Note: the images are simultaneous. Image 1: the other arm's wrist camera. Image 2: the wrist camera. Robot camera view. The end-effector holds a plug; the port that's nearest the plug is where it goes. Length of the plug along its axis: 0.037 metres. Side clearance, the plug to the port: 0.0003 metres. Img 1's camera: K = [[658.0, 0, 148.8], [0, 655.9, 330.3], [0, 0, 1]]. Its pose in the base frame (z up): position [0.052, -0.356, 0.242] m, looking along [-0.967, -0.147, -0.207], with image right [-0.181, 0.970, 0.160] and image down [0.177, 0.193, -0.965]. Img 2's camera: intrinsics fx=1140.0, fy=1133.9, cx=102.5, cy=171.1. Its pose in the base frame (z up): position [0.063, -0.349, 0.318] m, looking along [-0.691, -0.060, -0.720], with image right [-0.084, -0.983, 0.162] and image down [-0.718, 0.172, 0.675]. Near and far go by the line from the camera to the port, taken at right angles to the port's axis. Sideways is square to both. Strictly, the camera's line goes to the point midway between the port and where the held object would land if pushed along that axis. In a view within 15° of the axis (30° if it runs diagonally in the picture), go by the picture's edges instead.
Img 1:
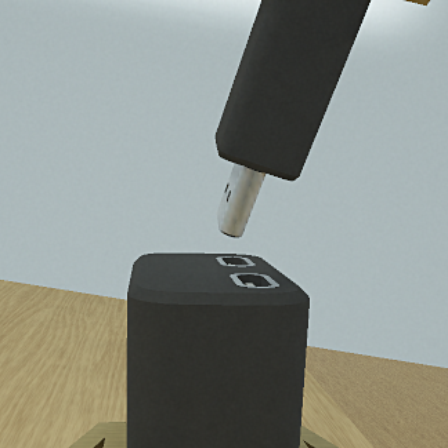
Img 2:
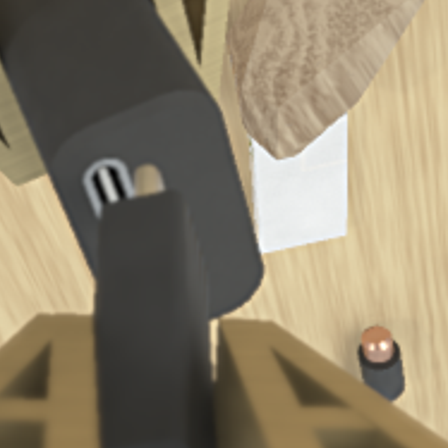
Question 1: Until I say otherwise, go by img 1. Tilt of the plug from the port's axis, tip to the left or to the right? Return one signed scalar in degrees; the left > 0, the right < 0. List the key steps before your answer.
Tip at (228, 226)
20 mm back along its center line: (304, 22)
If it were straight, that would be at (236, 16)
The difference has a component of 67.1 px to the right
At about 10.85 px/mm, that's 67.1 / 10.85 = 6.2 mm
Its rear end leans asin(6.2 / 20) = 18° that way, so its tip points to the left
Final answer: 18
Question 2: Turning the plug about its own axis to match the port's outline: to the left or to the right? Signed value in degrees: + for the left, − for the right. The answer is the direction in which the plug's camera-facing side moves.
-1
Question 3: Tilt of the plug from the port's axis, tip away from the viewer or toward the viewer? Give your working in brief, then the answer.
If it were straight, the plug would be seen about 86° from end-on
It's seen about 77° from end-on
Its rear end leans 86 - 77 = 9° toward the viewer, so its tip points away from the viewer
Final answer: away
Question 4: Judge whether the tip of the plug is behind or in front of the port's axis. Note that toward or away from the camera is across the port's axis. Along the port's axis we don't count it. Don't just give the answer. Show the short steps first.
Img 1: tip at (228, 226), port at (253, 280)
Img 2: tip at (154, 198), port at (112, 195)
Let g be the gap along the axis, d the offset away from img 1's camera, and s the offset to the right in img 1
s ≈ -2.9 mm
In img 1 it looks 5.5 mm out along the axis: 0.99 g + 0.15 d = 5.5
In img 2 it looks 2.1 mm out along the axis: 0.69 g + 0.71 d - 0.14 s = 2.1
Solving: g = 6.1 mm, d = -3.5 mm
Final answer: in front
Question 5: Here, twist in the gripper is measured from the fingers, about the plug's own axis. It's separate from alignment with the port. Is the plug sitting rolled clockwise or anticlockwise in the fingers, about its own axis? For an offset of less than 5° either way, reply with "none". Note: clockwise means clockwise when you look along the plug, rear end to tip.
anticlockwise
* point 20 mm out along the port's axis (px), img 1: (262, 89)
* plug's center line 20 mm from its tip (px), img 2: (154, 333)
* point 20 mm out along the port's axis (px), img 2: (178, 331)
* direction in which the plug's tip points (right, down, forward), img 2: [0.04, -0.55, 0.84]
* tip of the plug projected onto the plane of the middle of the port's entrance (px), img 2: (134, 161)
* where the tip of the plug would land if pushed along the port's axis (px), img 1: (225, 284)
